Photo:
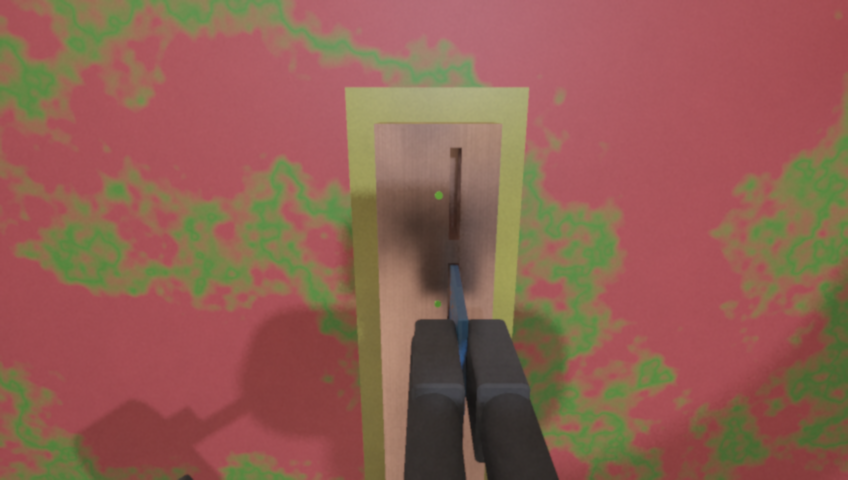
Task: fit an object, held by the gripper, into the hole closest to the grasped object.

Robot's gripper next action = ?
It's lined up and straight, so guide it straight in.

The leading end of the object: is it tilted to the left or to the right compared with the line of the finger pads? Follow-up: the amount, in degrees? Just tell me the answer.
1° right

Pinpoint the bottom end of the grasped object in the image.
[453, 304]

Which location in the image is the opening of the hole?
[452, 303]

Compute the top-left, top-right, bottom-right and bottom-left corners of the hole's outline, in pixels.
[448, 263], [459, 263], [457, 342], [446, 342]

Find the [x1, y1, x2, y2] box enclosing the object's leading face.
[449, 265, 458, 341]

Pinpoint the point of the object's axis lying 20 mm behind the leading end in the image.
[458, 340]

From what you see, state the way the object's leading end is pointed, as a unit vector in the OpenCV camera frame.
[0.01, -0.29, 0.96]

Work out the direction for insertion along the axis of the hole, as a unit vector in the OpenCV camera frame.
[0.00, -0.29, 0.96]

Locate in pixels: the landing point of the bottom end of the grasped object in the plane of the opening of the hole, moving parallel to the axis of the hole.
[453, 304]
